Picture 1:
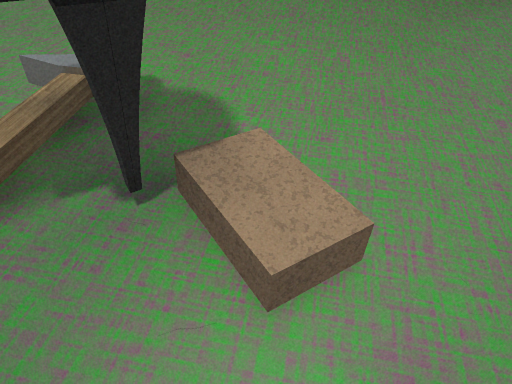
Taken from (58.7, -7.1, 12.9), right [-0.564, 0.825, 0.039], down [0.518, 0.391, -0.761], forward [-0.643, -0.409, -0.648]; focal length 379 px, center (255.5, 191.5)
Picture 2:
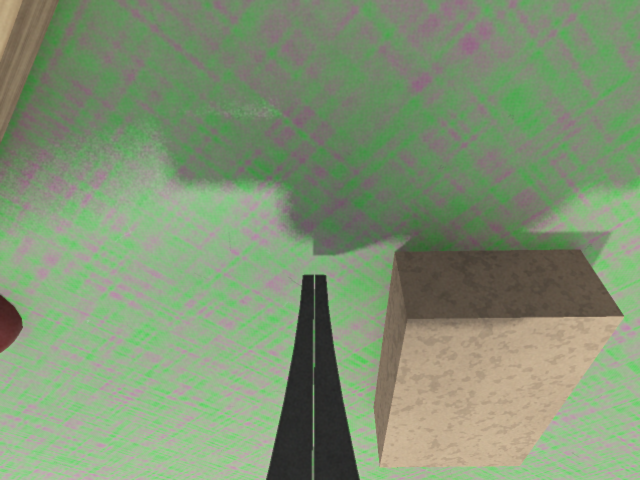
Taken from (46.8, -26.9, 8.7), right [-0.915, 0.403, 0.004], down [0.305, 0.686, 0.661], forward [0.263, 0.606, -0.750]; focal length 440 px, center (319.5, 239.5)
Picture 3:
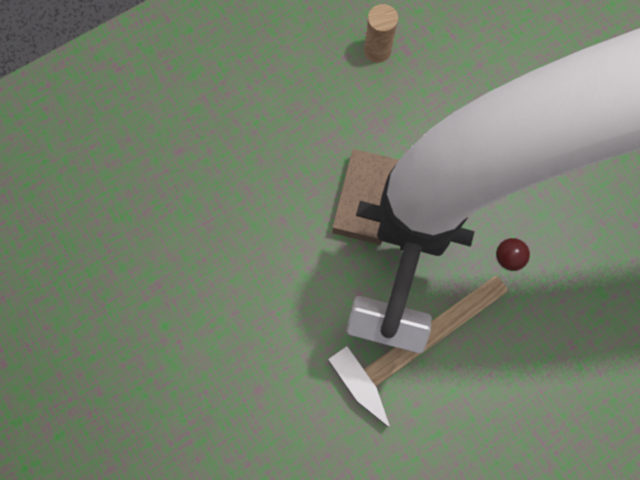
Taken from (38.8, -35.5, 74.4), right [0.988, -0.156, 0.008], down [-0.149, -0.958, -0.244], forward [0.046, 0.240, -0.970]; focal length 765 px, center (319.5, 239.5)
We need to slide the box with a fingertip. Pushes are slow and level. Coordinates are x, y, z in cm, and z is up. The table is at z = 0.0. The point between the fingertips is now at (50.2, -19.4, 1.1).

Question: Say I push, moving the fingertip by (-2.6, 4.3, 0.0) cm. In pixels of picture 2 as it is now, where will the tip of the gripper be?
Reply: (454, 347)

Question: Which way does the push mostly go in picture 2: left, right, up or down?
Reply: right

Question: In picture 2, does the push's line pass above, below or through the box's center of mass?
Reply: Above it

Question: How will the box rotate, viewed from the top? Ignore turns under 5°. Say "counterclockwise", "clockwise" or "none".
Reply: clockwise
